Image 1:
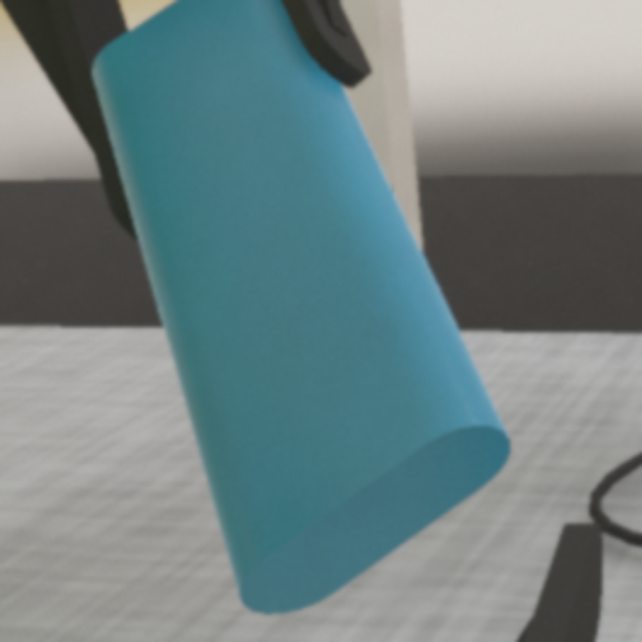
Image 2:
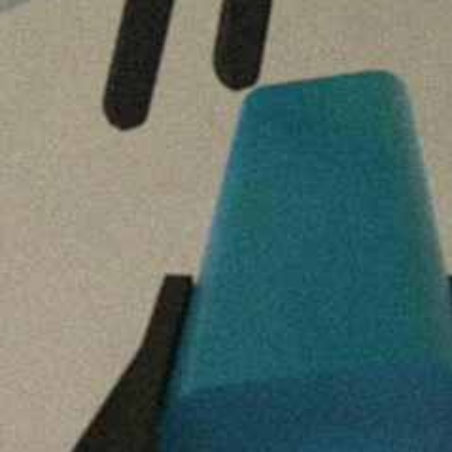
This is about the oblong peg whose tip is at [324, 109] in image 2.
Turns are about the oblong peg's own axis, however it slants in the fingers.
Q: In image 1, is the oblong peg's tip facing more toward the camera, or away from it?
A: toward
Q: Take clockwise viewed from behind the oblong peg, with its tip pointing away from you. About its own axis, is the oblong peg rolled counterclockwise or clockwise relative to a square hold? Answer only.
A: counterclockwise
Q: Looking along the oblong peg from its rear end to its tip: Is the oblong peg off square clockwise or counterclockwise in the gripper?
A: counterclockwise
